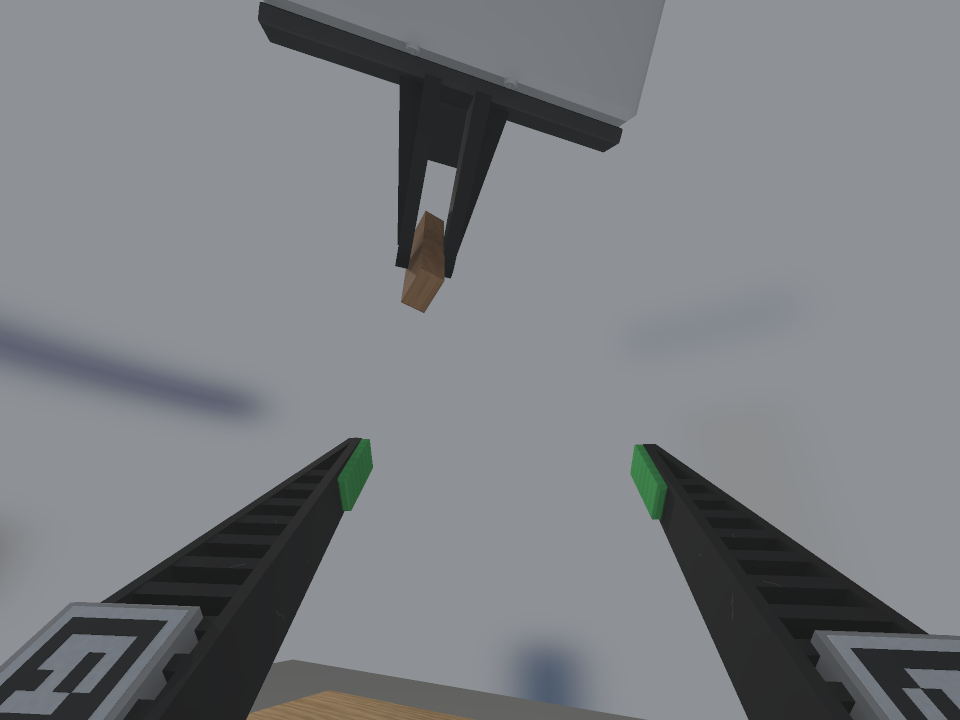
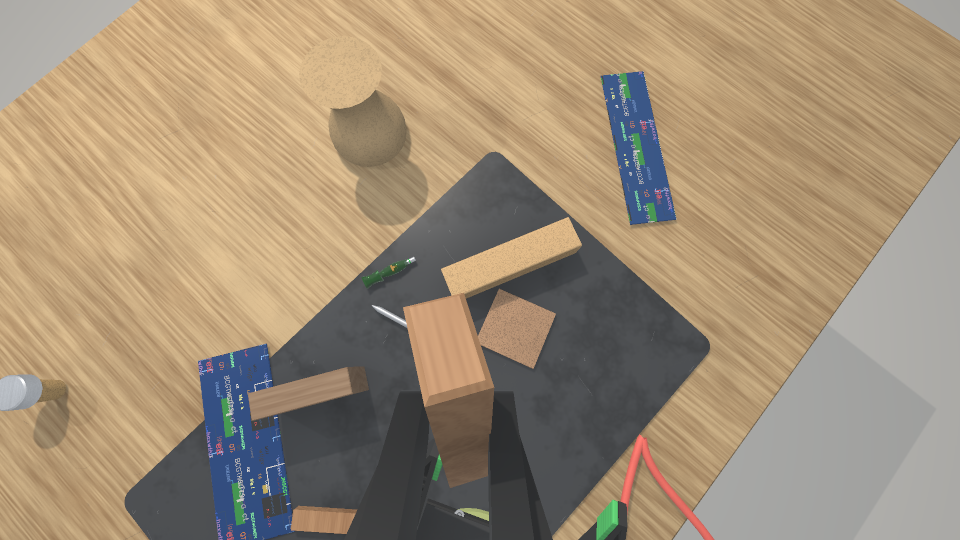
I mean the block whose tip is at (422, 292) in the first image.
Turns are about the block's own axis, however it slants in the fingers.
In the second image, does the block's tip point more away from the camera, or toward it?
away
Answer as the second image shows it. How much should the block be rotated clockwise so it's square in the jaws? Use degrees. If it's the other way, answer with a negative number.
16
